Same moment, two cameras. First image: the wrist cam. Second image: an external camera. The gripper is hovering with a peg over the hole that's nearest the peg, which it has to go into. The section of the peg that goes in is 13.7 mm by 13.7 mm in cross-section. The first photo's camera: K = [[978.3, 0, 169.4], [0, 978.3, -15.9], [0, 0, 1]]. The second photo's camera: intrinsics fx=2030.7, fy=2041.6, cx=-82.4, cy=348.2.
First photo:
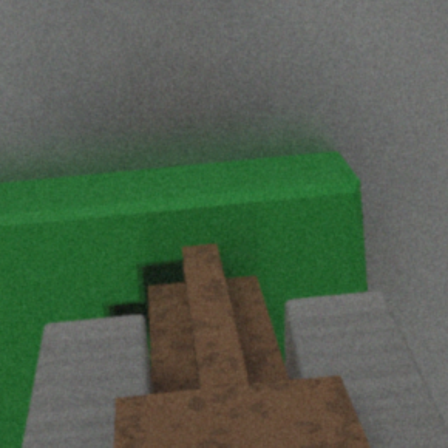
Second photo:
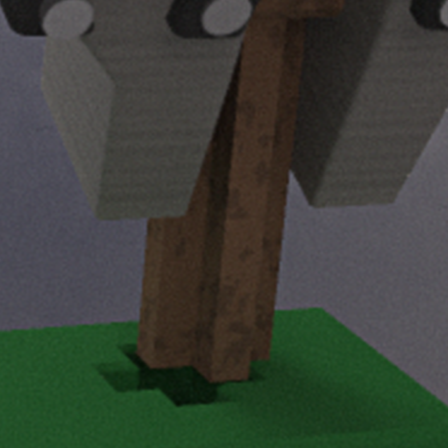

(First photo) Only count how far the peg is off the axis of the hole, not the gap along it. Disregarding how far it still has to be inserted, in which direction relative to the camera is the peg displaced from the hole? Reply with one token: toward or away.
toward

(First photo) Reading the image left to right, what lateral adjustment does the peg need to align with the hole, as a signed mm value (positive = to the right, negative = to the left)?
-4.4 mm

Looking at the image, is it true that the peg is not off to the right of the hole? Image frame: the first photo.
No
